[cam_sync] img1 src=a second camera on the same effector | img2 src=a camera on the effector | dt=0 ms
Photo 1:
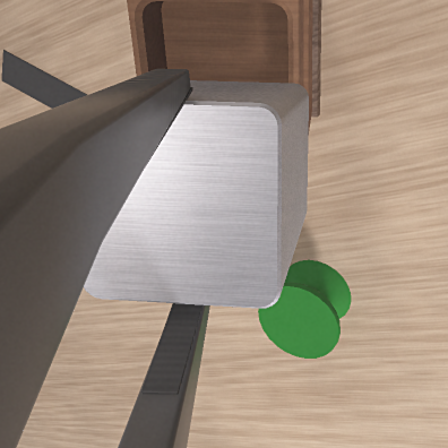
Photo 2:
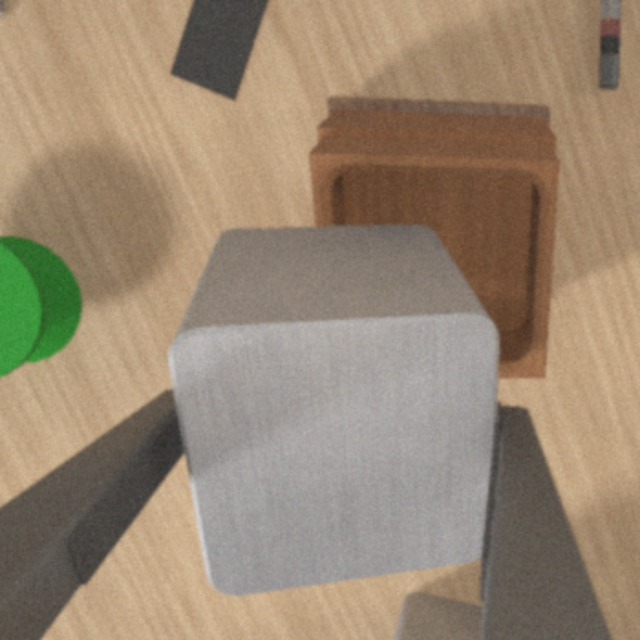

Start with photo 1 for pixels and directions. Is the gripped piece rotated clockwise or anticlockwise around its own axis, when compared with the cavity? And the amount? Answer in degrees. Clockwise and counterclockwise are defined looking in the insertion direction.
0 deg

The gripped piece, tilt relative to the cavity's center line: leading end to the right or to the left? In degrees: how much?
Right, 3 deg

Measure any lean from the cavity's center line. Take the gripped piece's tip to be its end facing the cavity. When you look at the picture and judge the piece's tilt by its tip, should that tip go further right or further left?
The tip should go further left.

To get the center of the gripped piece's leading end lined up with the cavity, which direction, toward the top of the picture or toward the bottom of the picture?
Up

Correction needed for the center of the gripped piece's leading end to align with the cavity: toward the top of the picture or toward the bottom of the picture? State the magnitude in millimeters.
Up, 24.3 mm

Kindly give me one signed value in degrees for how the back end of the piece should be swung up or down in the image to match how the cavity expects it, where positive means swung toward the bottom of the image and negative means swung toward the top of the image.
+10°

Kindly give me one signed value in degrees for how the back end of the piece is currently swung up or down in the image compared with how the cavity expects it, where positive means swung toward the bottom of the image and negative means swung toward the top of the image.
-10°

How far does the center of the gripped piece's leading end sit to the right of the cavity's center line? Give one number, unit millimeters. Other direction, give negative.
8.7

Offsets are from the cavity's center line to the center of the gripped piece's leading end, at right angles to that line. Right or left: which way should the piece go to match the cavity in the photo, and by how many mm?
Left, 8.7 mm
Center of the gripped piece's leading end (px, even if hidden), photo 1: (238, 152)
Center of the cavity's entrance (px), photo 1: (217, 76)
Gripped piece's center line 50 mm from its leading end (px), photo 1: (194, 190)
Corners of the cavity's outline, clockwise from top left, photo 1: (138, 1), (287, 3), (288, 144), (154, 141)
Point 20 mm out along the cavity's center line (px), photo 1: (204, 90)
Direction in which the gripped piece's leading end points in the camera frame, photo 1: [0.08, -0.22, 0.97]
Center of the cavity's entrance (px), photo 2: (437, 276)
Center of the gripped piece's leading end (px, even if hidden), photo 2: (337, 327)
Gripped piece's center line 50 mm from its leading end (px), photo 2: (347, 422)
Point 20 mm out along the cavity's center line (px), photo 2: (435, 304)
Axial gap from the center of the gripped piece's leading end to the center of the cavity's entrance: 13.8 mm
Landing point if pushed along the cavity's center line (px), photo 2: (344, 306)
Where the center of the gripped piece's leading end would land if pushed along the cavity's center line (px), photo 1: (244, 139)
